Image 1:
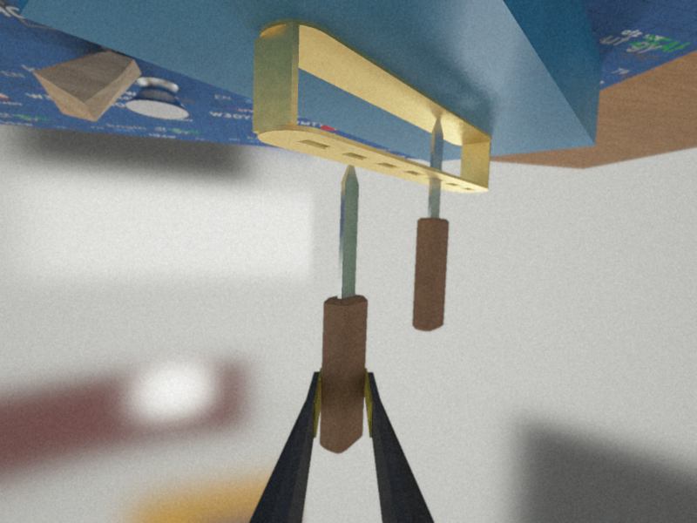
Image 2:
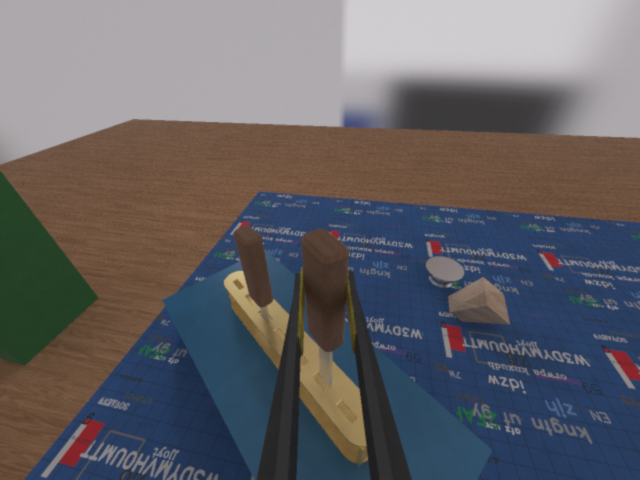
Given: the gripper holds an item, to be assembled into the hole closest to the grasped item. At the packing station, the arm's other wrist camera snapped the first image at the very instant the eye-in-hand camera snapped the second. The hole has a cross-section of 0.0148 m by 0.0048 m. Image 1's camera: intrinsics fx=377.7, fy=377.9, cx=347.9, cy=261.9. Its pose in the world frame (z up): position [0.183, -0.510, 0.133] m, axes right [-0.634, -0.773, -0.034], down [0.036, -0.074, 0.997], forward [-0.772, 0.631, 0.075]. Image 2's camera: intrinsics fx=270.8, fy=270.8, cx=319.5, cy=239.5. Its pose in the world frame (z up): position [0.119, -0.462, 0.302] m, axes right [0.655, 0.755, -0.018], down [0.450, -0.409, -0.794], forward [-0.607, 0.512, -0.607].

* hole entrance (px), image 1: x=357, y=156
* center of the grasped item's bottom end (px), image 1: x=351, y=165
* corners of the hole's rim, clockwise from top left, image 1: x=342, y=154, x=350, y=152, x=370, y=158, x=362, y=159
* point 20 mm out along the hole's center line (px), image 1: x=355, y=200
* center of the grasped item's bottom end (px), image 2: x=325, y=383
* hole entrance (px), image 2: x=322, y=381
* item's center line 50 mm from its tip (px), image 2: x=325, y=344
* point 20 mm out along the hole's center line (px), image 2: x=321, y=367
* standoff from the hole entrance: 4.8 mm
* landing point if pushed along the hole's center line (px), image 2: x=325, y=386
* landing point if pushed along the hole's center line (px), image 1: x=351, y=154

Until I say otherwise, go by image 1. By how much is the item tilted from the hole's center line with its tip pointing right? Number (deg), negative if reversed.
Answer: 0

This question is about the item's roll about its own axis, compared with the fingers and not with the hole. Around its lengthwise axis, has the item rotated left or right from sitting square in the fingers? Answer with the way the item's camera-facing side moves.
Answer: left

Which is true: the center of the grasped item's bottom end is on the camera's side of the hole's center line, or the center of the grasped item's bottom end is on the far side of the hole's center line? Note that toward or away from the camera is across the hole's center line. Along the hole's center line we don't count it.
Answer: camera's side

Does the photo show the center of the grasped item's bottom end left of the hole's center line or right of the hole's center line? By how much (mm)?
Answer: left, 2.6 mm

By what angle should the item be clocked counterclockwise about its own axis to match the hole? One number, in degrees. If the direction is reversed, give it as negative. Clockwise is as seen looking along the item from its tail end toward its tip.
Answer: 8

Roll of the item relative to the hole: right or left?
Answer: right
